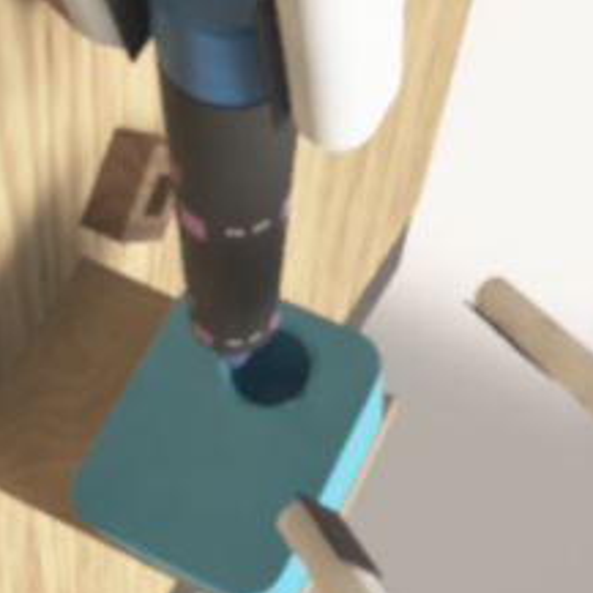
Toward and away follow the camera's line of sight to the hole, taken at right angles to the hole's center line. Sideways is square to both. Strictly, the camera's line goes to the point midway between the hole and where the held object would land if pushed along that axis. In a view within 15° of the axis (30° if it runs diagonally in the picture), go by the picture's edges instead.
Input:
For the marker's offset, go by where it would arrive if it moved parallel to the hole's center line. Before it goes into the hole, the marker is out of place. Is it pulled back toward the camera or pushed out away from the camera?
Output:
Pulled back
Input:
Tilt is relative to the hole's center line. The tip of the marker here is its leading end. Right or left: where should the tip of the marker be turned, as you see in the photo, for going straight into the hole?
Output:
right
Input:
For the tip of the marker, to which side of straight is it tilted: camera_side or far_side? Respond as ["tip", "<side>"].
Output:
["tip", "far_side"]
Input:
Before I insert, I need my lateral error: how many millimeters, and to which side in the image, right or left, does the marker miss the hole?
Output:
8.4 mm, left
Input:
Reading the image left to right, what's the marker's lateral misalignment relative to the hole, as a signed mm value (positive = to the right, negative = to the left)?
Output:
-8.4 mm
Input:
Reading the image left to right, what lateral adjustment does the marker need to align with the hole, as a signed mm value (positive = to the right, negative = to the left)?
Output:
+8.4 mm
